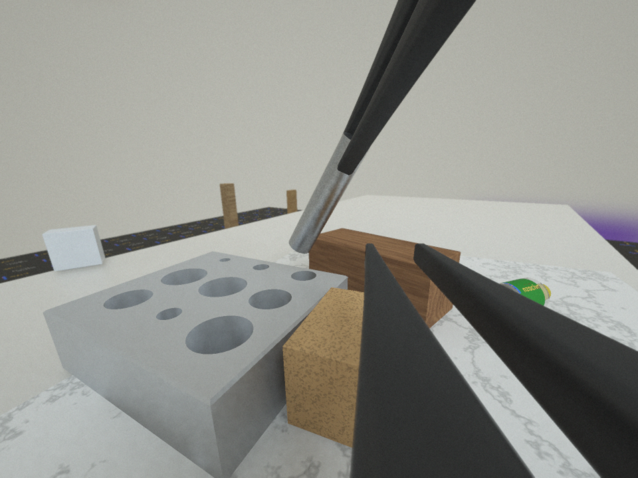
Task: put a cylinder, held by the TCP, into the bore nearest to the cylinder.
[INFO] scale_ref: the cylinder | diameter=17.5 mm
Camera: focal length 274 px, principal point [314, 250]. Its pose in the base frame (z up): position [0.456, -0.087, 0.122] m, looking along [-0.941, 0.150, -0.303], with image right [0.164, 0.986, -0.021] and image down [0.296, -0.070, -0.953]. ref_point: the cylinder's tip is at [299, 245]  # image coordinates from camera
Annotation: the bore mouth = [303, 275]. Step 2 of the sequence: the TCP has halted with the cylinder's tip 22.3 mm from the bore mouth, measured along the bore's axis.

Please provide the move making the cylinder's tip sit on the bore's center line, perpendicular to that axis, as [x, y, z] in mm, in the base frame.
[4.6, 1.7, 0.0]

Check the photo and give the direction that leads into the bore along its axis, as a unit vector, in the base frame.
[0.00, 0.00, -1.00]

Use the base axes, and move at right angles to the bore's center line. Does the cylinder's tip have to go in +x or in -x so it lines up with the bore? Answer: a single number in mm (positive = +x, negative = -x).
5

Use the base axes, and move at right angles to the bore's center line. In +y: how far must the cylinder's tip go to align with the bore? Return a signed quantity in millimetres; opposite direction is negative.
2

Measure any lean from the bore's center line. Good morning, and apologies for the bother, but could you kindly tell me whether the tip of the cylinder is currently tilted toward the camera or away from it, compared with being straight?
Away

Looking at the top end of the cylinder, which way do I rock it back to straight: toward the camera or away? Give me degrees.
Away from the camera, 22°

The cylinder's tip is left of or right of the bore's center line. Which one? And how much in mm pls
left, 2 mm

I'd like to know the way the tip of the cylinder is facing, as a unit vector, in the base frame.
[-0.38, -0.39, -0.84]

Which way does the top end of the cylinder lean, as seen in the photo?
Right

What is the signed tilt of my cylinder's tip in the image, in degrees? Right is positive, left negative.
-25°

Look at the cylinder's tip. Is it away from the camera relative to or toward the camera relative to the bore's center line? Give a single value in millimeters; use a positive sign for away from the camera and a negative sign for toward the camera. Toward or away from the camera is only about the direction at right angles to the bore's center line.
4

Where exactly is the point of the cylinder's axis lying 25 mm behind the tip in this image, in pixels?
[314, 219]

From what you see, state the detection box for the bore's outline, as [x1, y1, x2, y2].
[291, 270, 316, 280]

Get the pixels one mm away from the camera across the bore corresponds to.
0.5

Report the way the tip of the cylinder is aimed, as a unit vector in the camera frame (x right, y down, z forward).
[-0.42, 0.72, 0.55]

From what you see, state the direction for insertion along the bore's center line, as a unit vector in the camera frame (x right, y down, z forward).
[0.02, 0.95, 0.30]

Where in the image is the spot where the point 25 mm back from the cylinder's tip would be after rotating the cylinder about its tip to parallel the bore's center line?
[298, 211]

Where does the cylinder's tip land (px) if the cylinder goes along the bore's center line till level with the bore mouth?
[300, 273]
